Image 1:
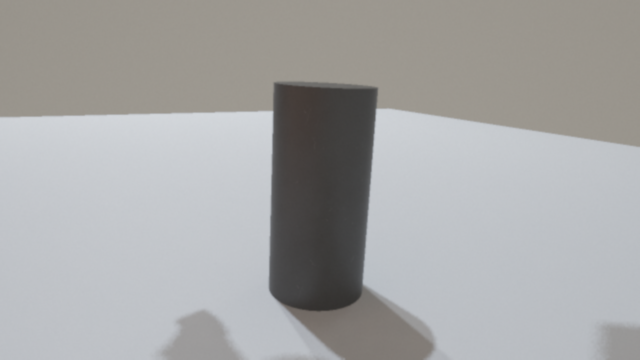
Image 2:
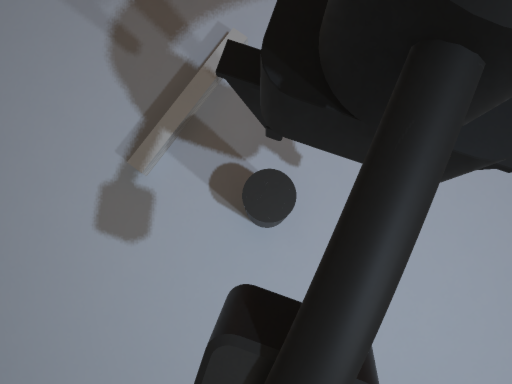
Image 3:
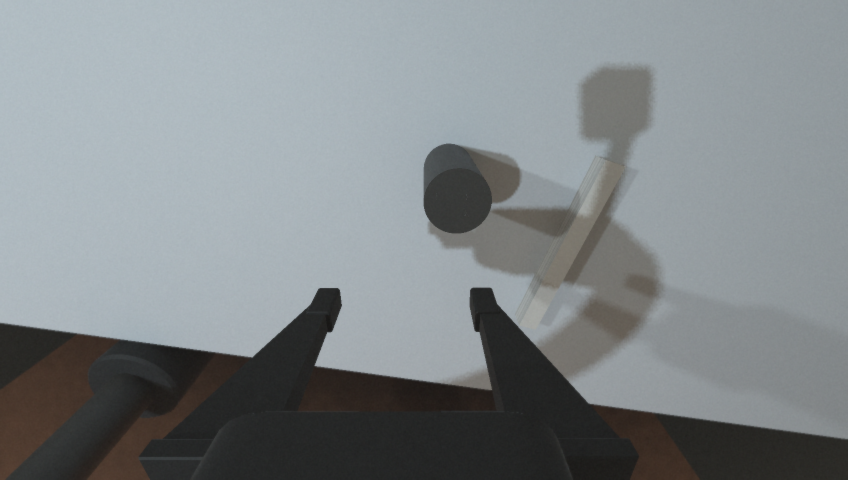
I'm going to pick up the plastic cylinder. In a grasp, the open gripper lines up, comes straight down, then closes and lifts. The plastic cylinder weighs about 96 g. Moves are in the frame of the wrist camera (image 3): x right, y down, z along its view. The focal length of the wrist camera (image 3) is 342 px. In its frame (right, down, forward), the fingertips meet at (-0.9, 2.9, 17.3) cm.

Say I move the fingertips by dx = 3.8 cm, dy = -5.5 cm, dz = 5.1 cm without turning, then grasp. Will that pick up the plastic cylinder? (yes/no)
yes

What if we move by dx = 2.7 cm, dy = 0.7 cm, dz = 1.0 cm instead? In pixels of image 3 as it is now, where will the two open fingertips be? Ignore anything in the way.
(395, 307) and (516, 306)

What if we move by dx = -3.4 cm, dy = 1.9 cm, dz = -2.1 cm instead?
(252, 348) and (398, 347)
